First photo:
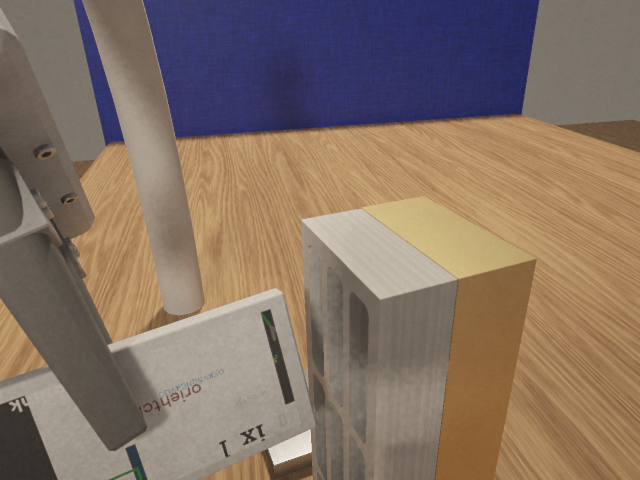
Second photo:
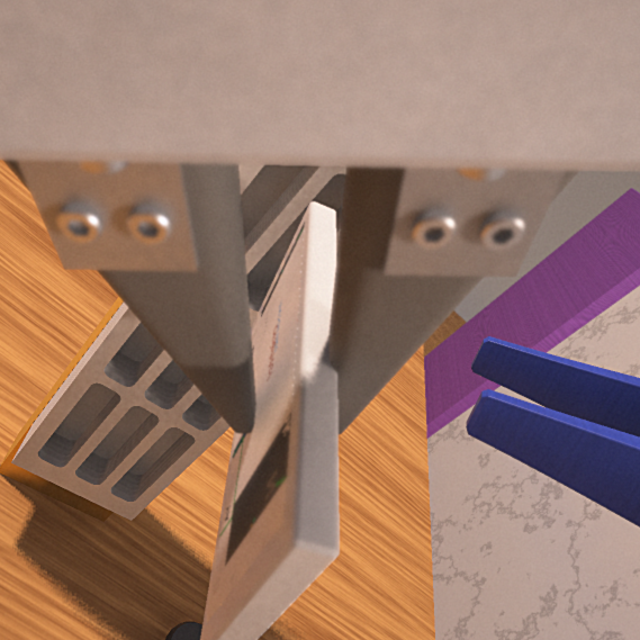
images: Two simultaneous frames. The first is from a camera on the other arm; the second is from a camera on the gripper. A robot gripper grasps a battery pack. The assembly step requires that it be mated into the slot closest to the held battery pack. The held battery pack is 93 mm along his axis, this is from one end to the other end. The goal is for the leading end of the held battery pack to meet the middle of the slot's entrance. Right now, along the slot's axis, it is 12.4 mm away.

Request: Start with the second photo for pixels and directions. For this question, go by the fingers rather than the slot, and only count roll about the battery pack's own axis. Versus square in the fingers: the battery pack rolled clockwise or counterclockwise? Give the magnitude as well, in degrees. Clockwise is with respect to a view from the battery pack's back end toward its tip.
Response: clockwise, 22°
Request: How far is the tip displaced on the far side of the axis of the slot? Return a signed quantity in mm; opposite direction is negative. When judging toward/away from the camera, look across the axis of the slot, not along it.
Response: 2.1
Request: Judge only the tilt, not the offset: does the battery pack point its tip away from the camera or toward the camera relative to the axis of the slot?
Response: toward
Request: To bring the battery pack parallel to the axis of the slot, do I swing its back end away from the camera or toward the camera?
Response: toward
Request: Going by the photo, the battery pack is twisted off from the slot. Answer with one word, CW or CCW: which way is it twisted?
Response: CCW
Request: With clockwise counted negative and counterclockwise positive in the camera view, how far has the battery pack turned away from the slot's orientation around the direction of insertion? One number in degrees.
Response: +17°
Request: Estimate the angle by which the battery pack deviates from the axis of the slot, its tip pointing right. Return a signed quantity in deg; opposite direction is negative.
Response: 1
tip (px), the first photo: [297, 357]
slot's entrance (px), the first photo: [335, 340]
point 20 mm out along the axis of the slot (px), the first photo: [272, 357]
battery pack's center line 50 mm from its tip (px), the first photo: [125, 426]
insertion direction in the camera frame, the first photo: [0.92, -0.19, 0.34]
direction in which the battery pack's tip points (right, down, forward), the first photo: [0.90, -0.28, 0.33]
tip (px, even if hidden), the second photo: [289, 275]
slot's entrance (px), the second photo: [296, 248]
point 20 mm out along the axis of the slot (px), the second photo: [294, 282]
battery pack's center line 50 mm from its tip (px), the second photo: [276, 410]
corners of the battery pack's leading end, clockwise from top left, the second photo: [312, 202], [333, 211], [270, 334], [252, 328]
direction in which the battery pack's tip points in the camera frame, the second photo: [0.05, -0.70, 0.71]
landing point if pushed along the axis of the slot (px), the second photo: [290, 254]
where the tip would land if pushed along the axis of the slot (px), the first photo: [335, 346]
